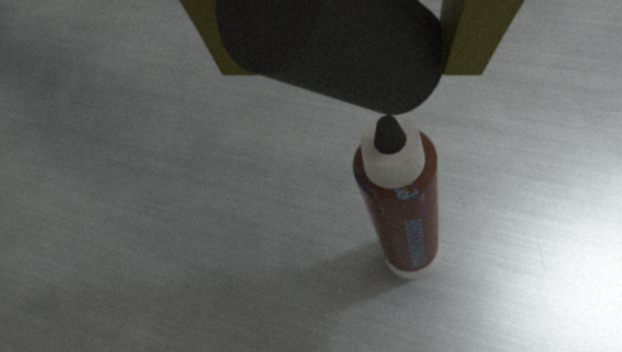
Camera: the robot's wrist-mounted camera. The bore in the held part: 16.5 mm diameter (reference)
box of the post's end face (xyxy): [376, 115, 397, 133]
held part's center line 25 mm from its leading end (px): (311, 14)

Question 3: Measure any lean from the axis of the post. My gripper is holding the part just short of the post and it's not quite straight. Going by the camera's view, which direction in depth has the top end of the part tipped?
Toward the camera
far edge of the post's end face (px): (385, 115)

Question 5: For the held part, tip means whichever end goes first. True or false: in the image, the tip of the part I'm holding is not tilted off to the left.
True
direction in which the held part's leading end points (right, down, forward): [0.57, -0.11, 0.81]
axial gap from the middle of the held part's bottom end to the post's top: 18.4 mm
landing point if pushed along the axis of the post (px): (406, 121)
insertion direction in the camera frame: [0.19, 0.30, 0.94]
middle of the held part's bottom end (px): (398, 61)
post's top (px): (386, 124)
